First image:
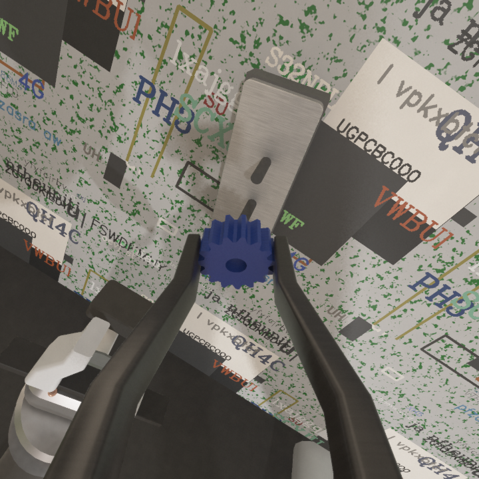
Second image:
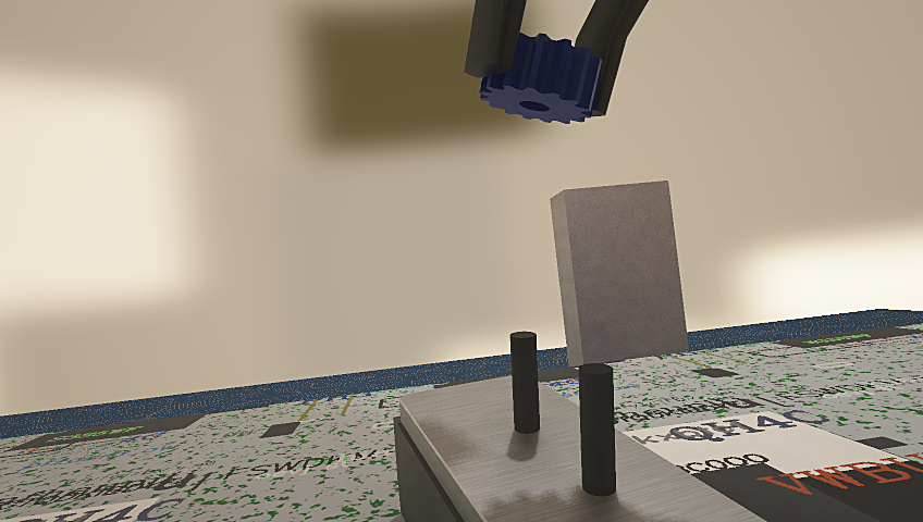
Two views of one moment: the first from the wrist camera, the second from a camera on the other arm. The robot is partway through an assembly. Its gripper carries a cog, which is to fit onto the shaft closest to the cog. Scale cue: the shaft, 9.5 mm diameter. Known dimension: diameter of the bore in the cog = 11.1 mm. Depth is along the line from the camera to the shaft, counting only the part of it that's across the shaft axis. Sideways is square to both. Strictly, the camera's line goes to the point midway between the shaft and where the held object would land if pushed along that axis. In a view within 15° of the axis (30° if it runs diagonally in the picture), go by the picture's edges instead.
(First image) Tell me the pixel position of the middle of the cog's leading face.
(237, 242)

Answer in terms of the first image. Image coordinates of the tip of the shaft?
(256, 178)

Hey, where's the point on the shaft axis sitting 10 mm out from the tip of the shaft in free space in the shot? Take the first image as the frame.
(253, 184)

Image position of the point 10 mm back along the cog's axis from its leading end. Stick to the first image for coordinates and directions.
(236, 255)

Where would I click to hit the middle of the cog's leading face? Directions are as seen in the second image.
(534, 106)

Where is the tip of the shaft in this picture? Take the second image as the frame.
(523, 334)

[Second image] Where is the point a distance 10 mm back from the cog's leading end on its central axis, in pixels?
(540, 78)

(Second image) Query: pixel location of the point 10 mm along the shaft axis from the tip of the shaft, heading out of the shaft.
(521, 307)

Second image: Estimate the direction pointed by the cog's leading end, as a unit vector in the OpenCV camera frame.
[-0.22, 0.98, 0.05]

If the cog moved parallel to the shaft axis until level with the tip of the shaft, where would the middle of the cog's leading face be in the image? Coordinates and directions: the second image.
(543, 330)

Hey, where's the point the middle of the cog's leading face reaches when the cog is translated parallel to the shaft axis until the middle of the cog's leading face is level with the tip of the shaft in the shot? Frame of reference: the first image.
(267, 181)

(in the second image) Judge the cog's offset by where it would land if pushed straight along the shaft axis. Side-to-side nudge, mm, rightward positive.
-7.4 mm

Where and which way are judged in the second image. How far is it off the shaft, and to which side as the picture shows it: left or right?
7.4 mm to the right

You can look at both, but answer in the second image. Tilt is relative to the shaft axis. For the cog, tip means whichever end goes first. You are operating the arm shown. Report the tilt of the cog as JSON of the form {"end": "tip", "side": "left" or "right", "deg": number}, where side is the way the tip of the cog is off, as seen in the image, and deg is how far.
{"end": "tip", "side": "left", "deg": 15}

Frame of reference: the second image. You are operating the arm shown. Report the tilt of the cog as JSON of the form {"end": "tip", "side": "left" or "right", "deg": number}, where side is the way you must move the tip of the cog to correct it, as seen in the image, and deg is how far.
{"end": "tip", "side": "right", "deg": 15}

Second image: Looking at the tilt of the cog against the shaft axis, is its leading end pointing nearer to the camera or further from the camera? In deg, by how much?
5° nearer

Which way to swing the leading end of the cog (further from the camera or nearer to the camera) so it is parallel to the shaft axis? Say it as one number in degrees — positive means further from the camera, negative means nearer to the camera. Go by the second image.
5

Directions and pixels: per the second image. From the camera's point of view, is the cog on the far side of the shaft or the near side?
The far side

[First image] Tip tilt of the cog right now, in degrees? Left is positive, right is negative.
+16°
